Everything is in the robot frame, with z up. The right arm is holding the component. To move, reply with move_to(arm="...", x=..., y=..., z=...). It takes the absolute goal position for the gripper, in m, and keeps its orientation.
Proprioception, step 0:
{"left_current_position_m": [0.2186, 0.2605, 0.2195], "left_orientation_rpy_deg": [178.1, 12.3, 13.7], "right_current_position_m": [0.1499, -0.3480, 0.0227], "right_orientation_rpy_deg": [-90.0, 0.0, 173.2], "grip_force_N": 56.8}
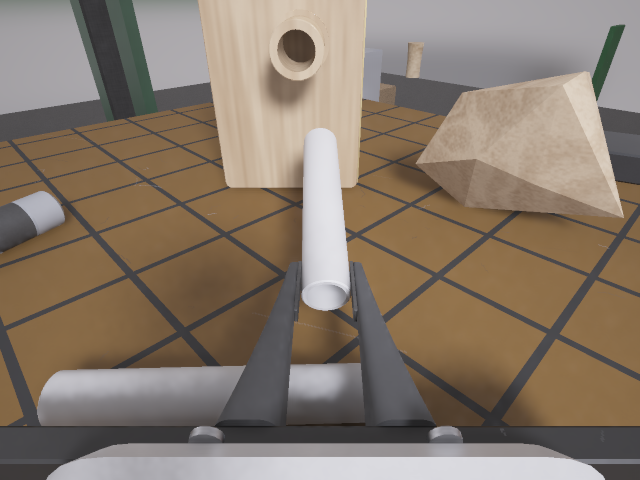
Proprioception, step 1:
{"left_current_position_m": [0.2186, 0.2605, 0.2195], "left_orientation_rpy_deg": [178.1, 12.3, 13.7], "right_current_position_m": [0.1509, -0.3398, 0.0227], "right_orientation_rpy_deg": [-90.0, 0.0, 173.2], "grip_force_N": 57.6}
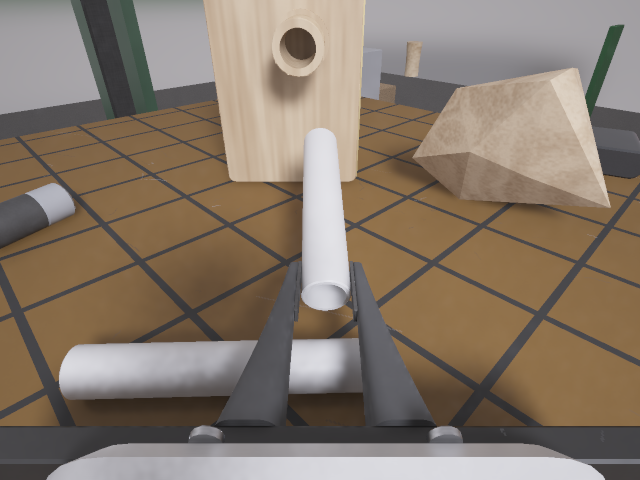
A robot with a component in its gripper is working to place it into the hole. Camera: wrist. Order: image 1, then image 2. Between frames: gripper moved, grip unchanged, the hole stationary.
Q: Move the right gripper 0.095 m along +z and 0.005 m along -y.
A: move_to(arm="right", x=0.1509, y=-0.3448, z=0.1177)

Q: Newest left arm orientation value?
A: [178.1, 12.3, 13.7]
